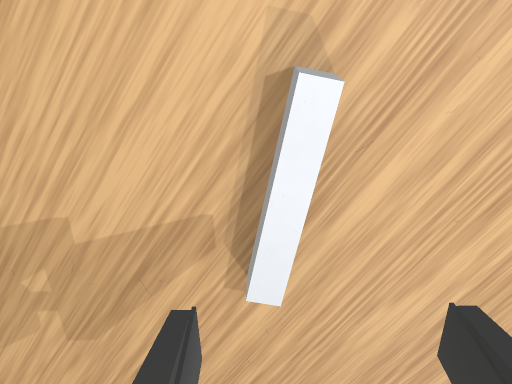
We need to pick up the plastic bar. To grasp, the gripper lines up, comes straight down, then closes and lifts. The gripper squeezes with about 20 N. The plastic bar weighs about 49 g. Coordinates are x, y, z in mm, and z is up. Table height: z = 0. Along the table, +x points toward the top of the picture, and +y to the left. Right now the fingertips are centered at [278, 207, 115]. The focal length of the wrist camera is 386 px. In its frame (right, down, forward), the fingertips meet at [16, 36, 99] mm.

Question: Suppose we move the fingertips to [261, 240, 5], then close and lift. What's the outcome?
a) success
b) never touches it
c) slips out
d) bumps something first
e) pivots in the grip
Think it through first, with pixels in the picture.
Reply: Open fingertips: [167, 200] and [284, 198]
Their height above the table: 5 mm
Way in: a finger hits the plastic bar at [286, 197].
Answer: d

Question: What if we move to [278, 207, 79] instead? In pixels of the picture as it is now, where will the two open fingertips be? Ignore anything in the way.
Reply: [213, 254] and [396, 251]

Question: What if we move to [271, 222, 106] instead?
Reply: [150, 326] and [367, 323]

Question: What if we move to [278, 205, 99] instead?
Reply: [212, 290] and [424, 287]

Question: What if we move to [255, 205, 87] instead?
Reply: [218, 322] and [397, 319]
